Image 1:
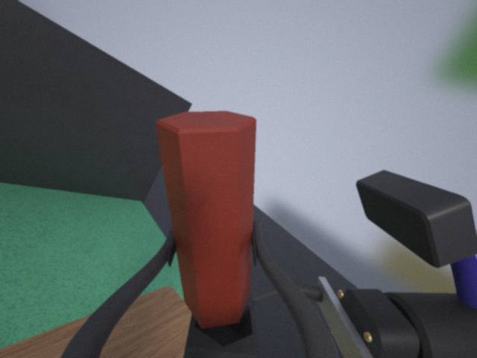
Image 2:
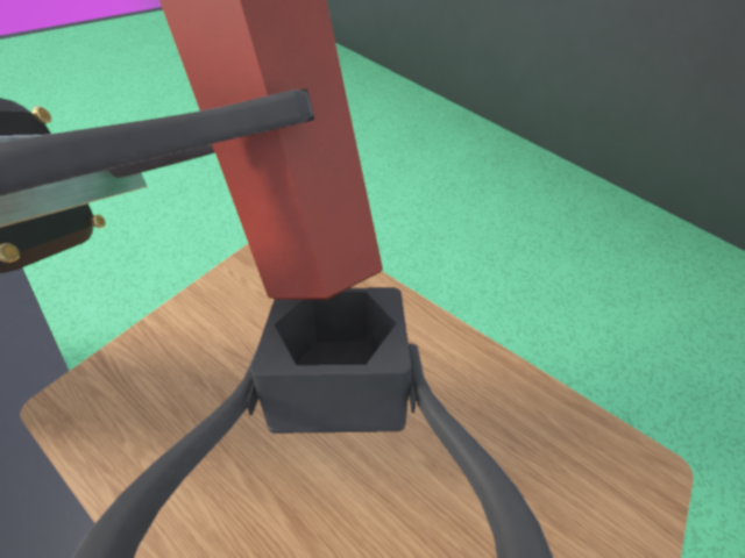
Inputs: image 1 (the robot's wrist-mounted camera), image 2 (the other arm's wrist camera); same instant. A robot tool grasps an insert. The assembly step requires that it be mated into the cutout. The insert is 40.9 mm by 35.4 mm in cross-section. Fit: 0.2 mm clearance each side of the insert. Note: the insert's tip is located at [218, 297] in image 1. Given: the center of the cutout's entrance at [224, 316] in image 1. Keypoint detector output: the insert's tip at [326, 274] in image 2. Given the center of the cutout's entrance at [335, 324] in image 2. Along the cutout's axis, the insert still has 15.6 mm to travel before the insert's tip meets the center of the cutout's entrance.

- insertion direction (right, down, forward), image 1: [-0.20, 0.95, 0.24]
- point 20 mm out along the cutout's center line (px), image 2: [331, 275]
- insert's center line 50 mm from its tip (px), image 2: [279, 108]
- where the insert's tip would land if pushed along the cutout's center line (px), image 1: [213, 317]

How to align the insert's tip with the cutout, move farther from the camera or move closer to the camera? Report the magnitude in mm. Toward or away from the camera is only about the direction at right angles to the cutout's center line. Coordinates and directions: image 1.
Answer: farther, 3.3 mm

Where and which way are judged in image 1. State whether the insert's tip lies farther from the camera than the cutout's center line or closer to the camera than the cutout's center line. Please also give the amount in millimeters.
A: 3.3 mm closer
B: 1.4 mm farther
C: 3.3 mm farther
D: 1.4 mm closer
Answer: A

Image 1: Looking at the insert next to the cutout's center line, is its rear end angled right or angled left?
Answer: left

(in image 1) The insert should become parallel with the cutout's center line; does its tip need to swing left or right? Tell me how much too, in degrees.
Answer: left, 10°
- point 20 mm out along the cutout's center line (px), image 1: [230, 290]
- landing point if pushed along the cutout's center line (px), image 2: [329, 311]

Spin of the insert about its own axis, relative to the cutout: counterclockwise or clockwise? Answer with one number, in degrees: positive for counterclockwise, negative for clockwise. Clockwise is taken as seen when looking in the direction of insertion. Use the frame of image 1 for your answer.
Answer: -22

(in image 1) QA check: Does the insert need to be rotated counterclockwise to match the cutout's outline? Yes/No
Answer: Yes

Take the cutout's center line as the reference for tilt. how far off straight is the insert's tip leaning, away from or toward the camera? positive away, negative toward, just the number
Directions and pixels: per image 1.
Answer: +13°

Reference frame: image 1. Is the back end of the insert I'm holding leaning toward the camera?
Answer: Yes.
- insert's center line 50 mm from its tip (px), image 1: [214, 234]
